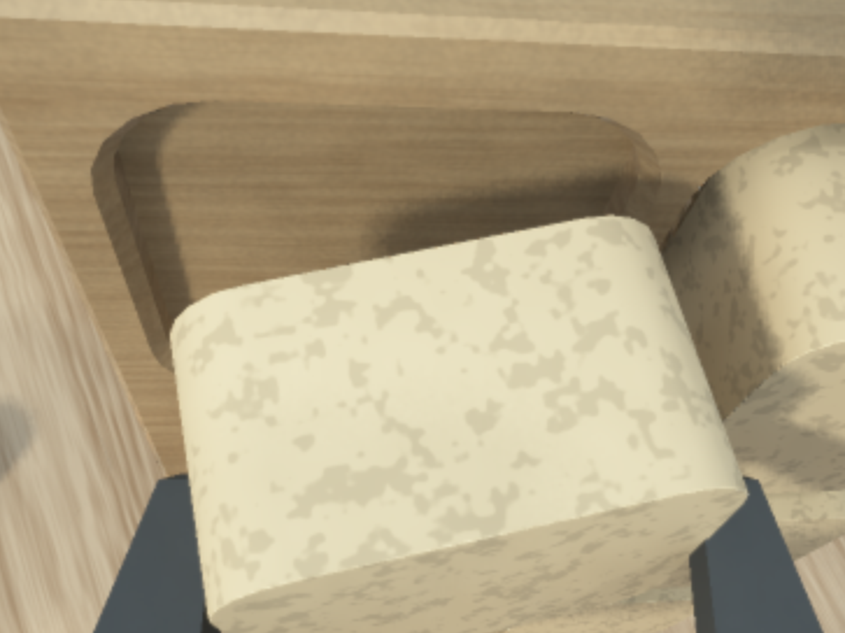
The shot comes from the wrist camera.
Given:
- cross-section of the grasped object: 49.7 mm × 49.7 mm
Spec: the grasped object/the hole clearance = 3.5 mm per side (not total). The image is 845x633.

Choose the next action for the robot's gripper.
Swing the grasped object's back end 8° left, pivoting on its leading end. Roll it 8° clockwise, as seen from its back end. Shift the grasped object 5 mm left. Then slide it straight in.
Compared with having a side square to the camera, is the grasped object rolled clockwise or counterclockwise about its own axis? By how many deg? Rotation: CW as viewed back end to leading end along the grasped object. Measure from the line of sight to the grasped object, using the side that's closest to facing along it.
clockwise, 4°
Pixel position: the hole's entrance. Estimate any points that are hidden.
(379, 284)
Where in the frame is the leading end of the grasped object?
(423, 370)
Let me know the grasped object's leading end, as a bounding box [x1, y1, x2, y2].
[145, 200, 671, 483]
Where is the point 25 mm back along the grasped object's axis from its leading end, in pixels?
(473, 571)
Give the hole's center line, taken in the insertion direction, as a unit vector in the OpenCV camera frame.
[-0.09, -0.93, 0.35]
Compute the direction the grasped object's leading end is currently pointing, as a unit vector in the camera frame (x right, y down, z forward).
[-0.23, -0.91, 0.34]
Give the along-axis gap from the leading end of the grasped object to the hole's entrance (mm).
13 mm
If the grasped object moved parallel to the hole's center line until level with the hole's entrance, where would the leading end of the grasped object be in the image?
(415, 273)
